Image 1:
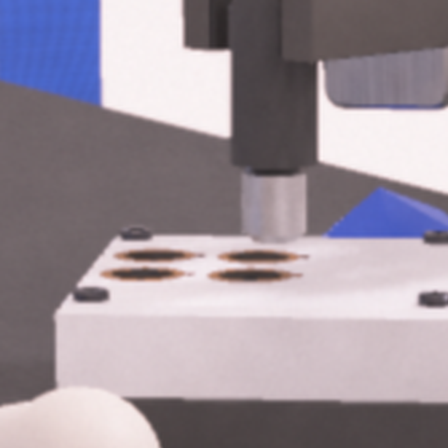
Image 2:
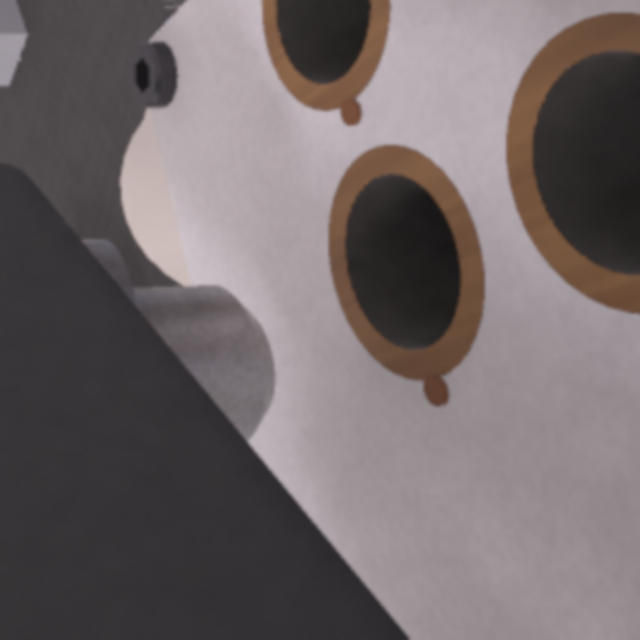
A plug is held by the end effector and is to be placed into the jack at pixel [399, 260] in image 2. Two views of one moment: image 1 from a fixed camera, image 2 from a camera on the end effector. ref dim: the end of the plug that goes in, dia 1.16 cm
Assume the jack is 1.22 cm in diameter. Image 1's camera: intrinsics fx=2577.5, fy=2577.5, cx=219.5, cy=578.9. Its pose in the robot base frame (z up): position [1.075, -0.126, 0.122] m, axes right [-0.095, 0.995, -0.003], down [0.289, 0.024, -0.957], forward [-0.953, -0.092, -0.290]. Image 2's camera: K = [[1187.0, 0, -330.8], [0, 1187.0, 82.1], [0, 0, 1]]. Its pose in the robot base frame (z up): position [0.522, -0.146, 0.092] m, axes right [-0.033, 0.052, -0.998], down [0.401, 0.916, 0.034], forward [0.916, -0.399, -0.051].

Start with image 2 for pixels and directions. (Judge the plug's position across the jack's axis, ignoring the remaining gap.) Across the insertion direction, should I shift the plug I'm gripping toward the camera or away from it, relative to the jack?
I should shift it toward the camera.
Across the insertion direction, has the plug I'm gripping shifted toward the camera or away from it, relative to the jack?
It has shifted away from the camera.
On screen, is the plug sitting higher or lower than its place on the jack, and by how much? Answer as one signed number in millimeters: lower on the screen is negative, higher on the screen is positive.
-6.7 mm
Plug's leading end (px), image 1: [274, 240]
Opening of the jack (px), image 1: [250, 275]
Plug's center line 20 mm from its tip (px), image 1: [274, 129]
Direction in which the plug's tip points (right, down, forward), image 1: [0.00, 0.96, 0.29]
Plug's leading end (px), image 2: [244, 362]
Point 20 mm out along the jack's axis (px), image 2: [119, 273]
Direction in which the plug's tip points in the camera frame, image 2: [1.00, -0.03, 0.05]
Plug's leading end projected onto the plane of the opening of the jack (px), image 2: [349, 357]
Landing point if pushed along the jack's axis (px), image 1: [273, 284]
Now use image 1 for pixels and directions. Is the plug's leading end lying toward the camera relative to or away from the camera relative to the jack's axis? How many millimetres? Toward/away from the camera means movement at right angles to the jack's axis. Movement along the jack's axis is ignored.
9.2 mm toward
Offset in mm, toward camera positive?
9.2 mm
